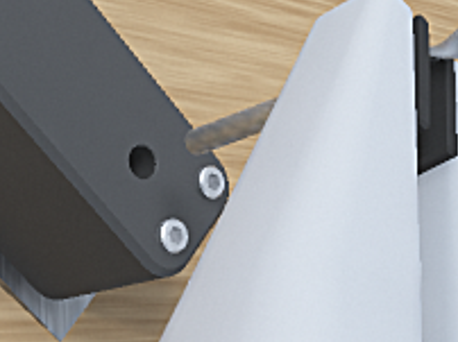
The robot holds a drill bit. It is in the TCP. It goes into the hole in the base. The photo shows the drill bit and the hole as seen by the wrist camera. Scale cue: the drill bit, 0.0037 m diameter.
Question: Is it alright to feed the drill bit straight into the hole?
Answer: Not yet. Tilt the drill bit's back end 3° down in the image and 2° away from the camera, pivoting on its leading end. Shift the drill bit 1 mm down in the image. Then slide it straight in.

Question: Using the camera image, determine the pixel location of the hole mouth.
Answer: (143, 161)

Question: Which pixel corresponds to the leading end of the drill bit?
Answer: (194, 142)

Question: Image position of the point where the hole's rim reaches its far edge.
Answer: (156, 158)

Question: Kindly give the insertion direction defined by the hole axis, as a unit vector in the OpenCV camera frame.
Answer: [-0.81, 0.26, 0.52]

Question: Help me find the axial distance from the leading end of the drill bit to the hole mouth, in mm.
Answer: 11 mm

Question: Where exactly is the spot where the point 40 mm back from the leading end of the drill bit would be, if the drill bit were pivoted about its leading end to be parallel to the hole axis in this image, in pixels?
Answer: (422, 76)

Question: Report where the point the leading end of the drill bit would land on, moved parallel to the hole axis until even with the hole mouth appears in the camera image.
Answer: (141, 158)
